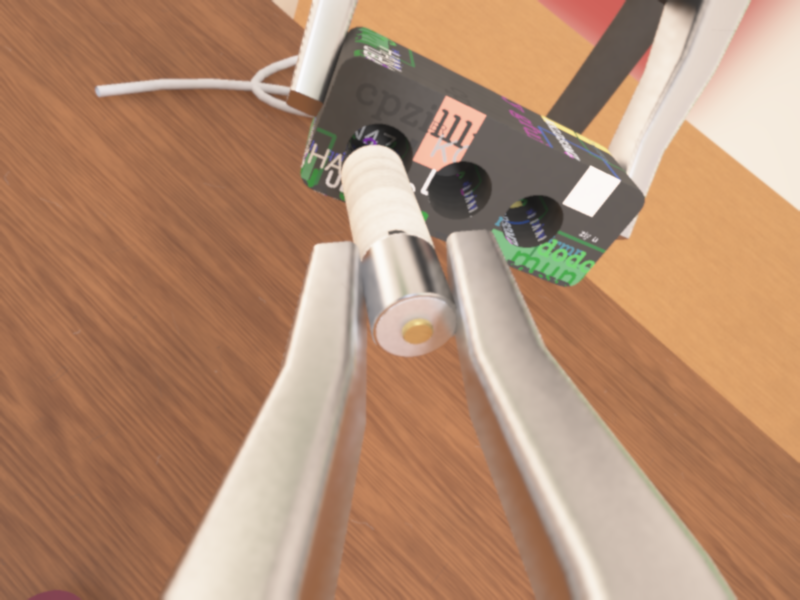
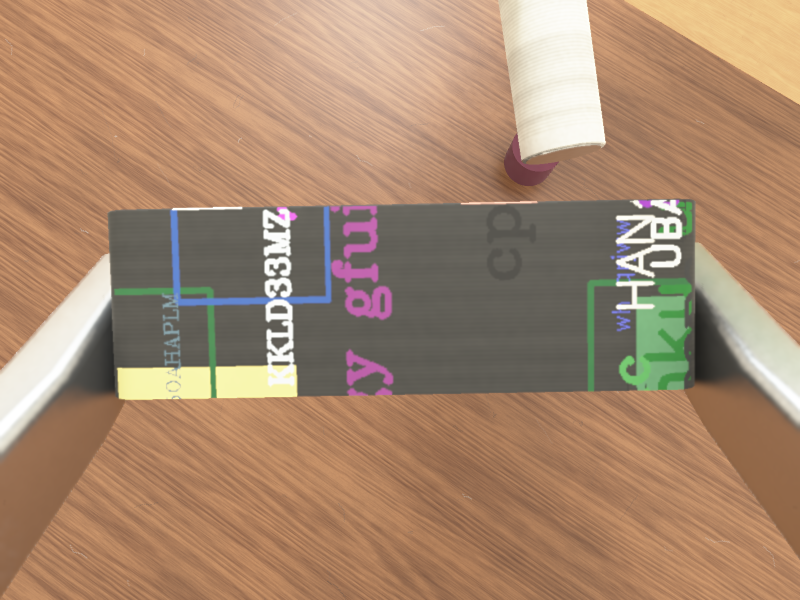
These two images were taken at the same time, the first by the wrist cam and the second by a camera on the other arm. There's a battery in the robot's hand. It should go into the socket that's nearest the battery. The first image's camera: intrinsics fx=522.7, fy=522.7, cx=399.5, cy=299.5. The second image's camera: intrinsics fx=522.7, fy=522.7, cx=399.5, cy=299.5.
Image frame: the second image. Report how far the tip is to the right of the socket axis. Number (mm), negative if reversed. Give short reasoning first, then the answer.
Tip at (562, 155), socket at (553, 216)
Gap along the axis ≈ 10.7 mm
Pushed straight in, it lands at (563, 215)
Its miss has a component of 10.1 px right
Scale that way ≈ 5.88 px/mm
Offset = 10.1 / 5.88 = 1.7 mm
Answer: 1.7

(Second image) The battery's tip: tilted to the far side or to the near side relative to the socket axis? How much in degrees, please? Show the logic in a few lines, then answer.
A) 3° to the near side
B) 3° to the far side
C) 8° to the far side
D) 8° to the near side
Tip at (562, 155)
20 mm back along its center line: (546, 40)
If it were straight, that would be at (562, 39)
The difference has a component of 2.8 px to the near side
At about 2.44 px/mm, that's 2.8 / 2.44 = 1.1 mm
Its tail end leans asin(1.1 / 20) = 3° that way, so its tip points to the far side
Answer: B
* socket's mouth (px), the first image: (379, 157)
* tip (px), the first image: (372, 174)
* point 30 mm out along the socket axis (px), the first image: (380, 221)
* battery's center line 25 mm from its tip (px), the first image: (390, 237)
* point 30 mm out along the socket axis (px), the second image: (552, 44)
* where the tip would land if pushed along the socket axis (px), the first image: (372, 154)

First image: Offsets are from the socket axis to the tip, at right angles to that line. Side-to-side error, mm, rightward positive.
-1.6 mm

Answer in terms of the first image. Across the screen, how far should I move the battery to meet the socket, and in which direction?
1.6 mm to the right
